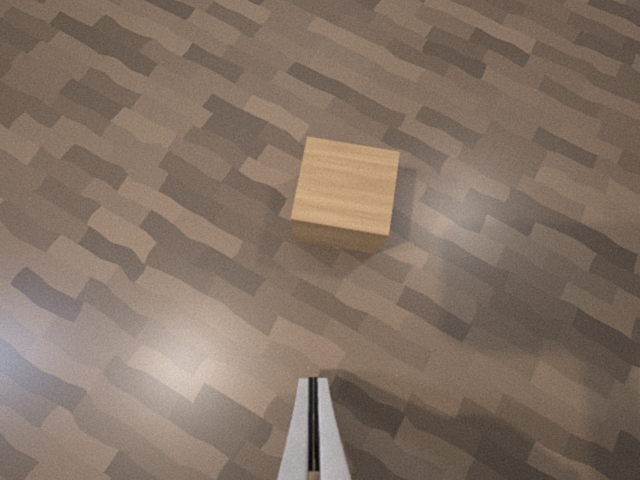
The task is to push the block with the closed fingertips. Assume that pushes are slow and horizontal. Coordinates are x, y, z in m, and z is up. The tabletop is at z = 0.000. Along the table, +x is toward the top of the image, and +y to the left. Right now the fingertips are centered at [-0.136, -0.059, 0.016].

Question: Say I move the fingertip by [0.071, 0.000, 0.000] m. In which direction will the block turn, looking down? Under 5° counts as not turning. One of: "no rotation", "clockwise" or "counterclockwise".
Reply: clockwise
